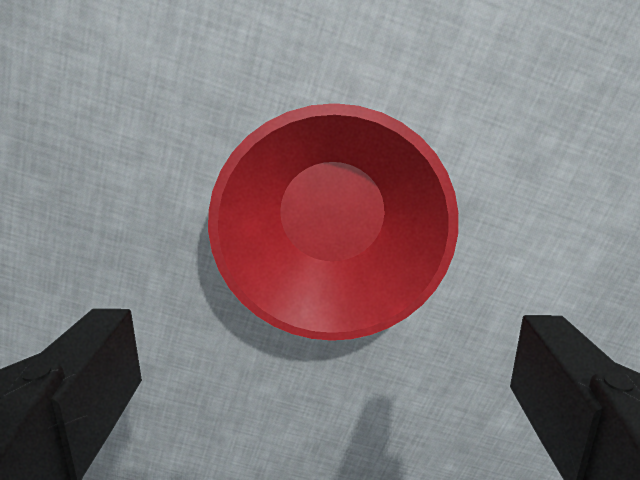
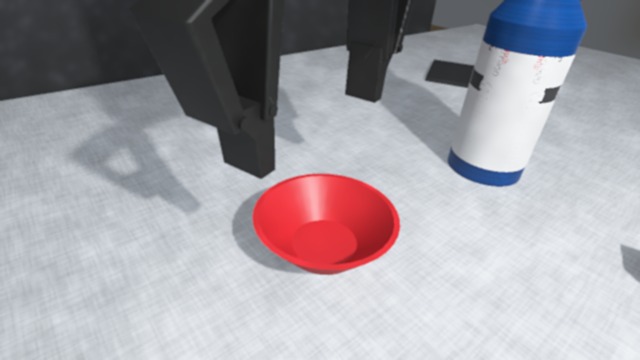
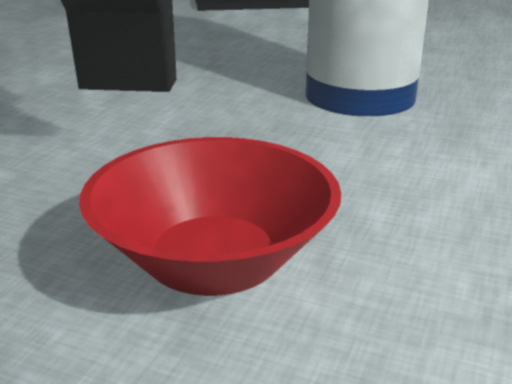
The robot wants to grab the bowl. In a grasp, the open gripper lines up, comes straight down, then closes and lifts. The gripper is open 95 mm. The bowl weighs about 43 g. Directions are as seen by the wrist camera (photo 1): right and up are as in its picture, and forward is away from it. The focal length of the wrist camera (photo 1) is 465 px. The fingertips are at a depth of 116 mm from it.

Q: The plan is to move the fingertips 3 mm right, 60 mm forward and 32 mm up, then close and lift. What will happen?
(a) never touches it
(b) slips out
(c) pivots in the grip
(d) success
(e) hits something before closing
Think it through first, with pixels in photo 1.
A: Open fingertips: [205, 227] and [456, 230]
Their height above the table: 14 mm
Way in: clear.
The fingers overlap it by 13 mm from their tips.
Width at the pads: 87 mm
Once gripped, the pads press on it head-on.
Weight: about 43 g
Center of mass: [332, 219], 3 mm horizontally from the middle of where it's gripped
The pads can hold that.
Answer: d
